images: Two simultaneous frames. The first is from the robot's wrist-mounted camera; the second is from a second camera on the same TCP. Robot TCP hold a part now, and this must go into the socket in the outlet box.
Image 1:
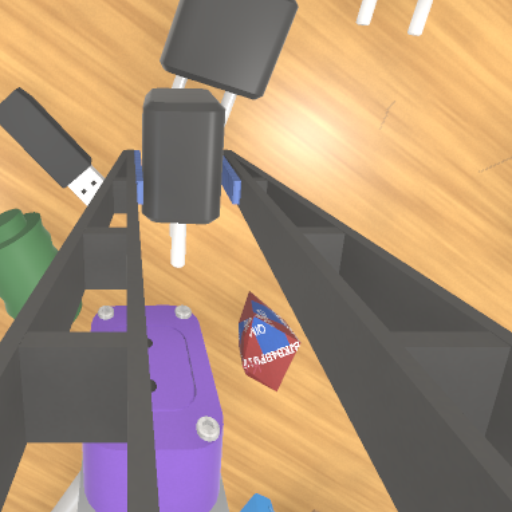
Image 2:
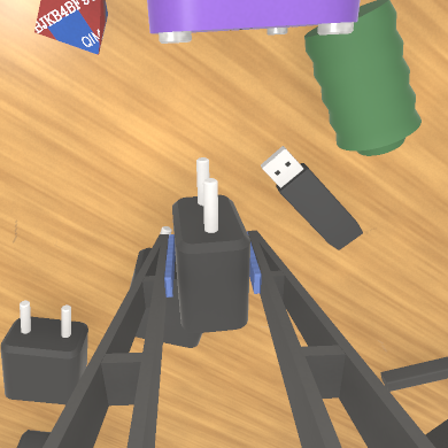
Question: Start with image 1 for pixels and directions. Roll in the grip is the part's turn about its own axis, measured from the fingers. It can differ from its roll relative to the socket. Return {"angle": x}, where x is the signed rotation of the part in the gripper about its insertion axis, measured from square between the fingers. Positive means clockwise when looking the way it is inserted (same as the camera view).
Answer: {"angle": 5}

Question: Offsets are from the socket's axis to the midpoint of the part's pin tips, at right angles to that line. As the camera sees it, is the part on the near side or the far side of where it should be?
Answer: the far side

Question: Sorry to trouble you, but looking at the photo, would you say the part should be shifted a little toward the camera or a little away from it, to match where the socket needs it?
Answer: toward

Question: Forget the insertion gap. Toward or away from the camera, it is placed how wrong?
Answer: Too far away from the camera

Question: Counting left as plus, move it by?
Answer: 9.4 mm

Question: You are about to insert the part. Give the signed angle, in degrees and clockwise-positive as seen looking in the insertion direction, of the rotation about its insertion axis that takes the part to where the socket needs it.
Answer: -5°
